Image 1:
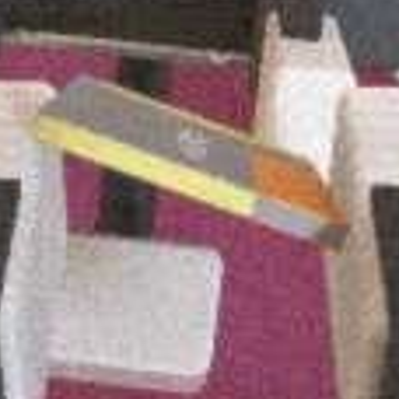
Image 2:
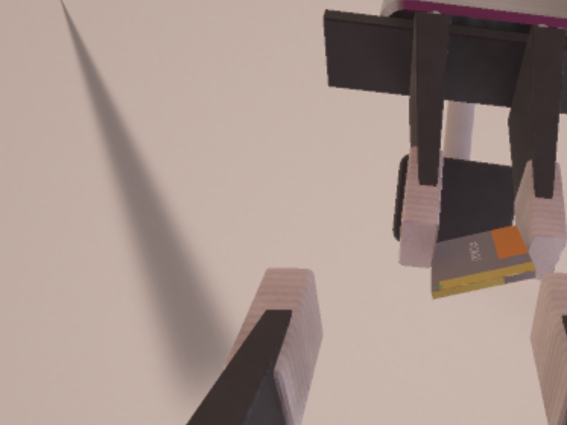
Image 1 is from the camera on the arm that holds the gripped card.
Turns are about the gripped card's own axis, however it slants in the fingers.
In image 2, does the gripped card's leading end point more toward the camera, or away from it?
Toward
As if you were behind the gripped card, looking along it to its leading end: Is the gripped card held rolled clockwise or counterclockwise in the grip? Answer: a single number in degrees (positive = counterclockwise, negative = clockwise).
-19.5
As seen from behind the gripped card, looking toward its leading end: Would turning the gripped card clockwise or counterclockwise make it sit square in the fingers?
Counterclockwise
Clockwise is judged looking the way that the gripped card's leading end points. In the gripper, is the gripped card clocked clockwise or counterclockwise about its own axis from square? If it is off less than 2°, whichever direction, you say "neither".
Clockwise
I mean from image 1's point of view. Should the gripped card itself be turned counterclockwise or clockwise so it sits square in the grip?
Counterclockwise
